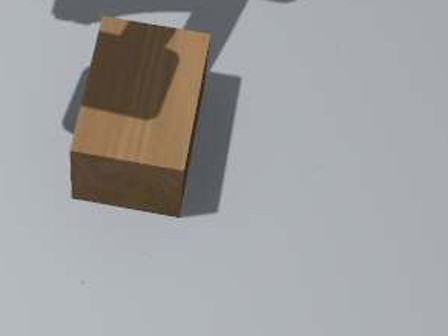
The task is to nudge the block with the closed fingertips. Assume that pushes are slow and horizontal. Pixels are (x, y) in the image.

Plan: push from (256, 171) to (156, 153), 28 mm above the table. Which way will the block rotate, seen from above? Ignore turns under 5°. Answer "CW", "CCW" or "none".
CW
